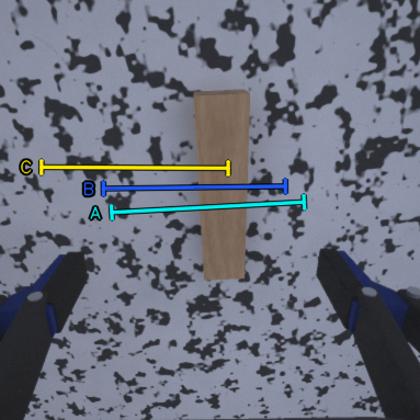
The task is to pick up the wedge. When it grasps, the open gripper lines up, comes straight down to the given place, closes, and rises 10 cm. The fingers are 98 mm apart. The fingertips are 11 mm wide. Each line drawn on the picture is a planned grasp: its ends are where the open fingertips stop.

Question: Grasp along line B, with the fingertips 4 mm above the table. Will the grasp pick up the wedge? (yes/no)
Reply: yes
